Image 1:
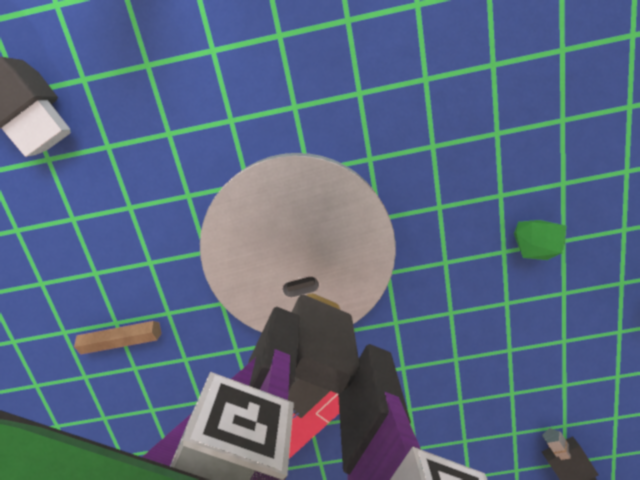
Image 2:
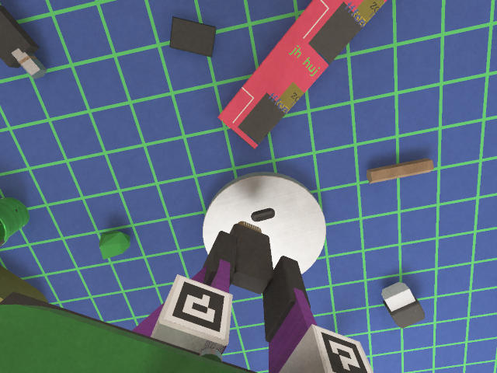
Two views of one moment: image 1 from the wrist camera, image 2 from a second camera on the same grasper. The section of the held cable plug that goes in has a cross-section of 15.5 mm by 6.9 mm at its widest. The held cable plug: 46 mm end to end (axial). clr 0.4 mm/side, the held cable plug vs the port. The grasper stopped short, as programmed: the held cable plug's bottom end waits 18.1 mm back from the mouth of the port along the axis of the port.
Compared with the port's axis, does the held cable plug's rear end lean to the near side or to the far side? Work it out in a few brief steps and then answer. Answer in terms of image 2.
Leading end at [249, 228]
30 mm back along its center line: [249, 260]
If it were straight, that would be at [248, 257]
The difference has a component of 2.4 px to the far side
At about 1.76 px/mm, that's 2.4 / 1.76 = 1.4 mm
Its rear end leans asin(1.4 / 30) = 3° that way, so its leading end points to the near side
=> far side

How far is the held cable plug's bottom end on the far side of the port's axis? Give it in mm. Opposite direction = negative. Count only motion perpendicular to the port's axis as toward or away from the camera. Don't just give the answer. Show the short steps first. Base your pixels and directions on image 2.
Image 2: leading end at [249, 228], port at [263, 214]
Image 1: leading end at [321, 305], port at [300, 286]
Let g be the gap along the axis, d the offset away from image 2's camera, and s the offset to the right in image 2
s ≈ -9.1 mm
In image 2 it looks 7.2 mm out along the axis: 0.42 g + 0.9 d + 0.06 s = 7.2
In image 1 it looks 6.4 mm out along the axis: 0.43 g - 0.89 d + 0.15 s = 6.4
Solving: g = 18.2 mm, d = 0.1 mm
=> 0.1

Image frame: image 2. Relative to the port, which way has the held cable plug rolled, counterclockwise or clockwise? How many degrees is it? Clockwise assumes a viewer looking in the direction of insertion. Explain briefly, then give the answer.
Across its leading end, its midline runs from [237, 223] to [260, 233]
Matched to the port, that would run from [236, 231] to [261, 225]
So it's rolled about 40° clockwise
=> 40 degrees clockwise
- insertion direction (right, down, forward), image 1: [0.00, -0.32, 0.95]
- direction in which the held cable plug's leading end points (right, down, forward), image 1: [0.00, -0.28, 0.96]
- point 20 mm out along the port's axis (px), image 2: [264, 229]
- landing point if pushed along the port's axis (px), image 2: [249, 215]
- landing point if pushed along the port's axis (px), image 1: [321, 285]

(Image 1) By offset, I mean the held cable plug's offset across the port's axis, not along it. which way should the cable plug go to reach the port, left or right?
left
